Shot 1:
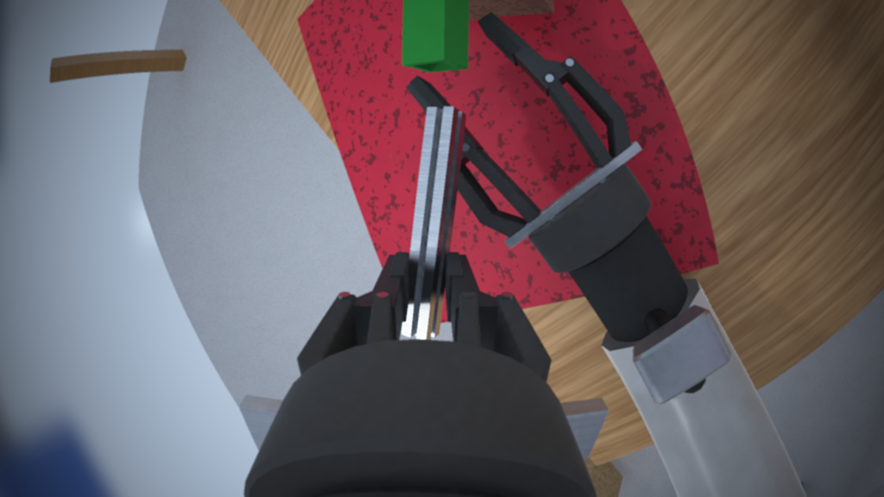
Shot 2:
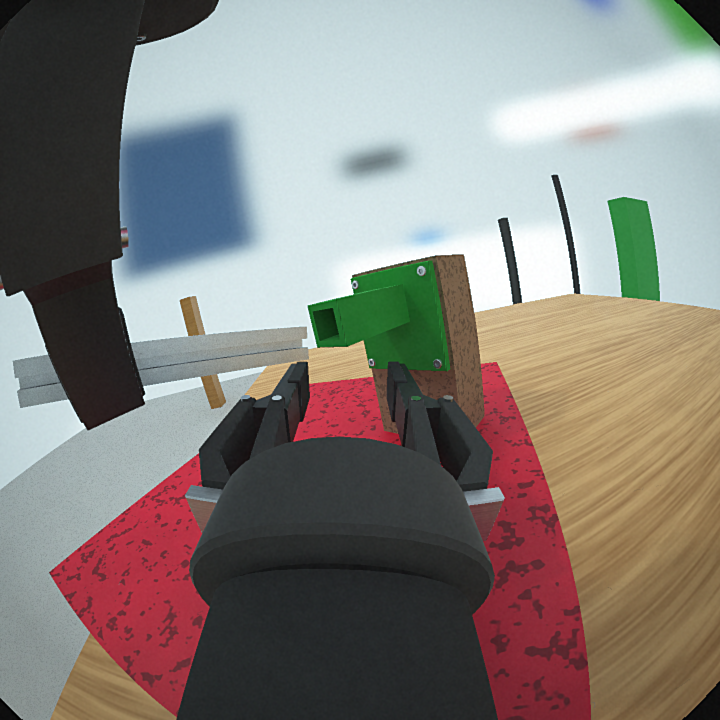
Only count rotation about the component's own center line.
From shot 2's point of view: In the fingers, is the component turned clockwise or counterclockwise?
Counterclockwise
